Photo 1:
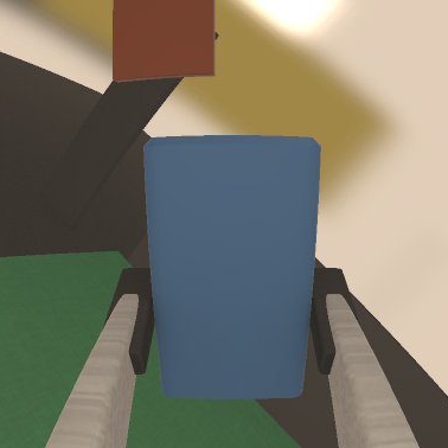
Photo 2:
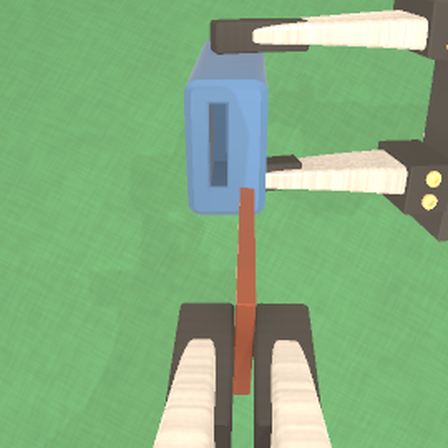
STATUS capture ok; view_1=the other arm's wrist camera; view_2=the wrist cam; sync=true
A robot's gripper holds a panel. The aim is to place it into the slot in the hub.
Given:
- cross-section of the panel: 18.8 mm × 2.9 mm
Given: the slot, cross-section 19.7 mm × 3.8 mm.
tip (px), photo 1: (163, 77)
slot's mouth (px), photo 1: (239, 135)
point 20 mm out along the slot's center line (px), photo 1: (239, 39)
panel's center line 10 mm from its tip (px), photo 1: (163, 27)
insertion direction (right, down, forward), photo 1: [0.00, 0.92, 0.40]
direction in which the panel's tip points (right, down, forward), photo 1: [0.00, 0.92, 0.40]
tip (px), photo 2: (245, 227)
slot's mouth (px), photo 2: (218, 147)
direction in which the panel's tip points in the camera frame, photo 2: [0.01, -0.66, 0.75]
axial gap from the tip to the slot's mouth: 11.4 mm
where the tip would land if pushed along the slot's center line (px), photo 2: (245, 203)
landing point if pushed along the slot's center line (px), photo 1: (164, 136)
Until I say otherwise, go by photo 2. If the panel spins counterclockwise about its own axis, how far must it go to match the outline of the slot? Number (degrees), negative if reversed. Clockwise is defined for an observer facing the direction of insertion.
2
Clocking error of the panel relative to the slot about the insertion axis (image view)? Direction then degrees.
CW 2 deg
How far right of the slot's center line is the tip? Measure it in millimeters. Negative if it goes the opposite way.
7.0
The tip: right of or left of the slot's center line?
right
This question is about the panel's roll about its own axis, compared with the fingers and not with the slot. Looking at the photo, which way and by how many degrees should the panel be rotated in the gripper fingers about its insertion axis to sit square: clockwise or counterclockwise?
counterclockwise, 2°
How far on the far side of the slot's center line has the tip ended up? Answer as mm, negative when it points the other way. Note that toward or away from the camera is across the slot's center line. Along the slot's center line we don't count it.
13.5
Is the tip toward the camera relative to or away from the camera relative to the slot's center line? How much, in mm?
13.5 mm away
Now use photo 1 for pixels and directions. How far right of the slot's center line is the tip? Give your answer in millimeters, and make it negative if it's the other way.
-14.3
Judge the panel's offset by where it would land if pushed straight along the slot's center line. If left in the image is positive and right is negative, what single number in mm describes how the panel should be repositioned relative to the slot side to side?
-14.3 mm
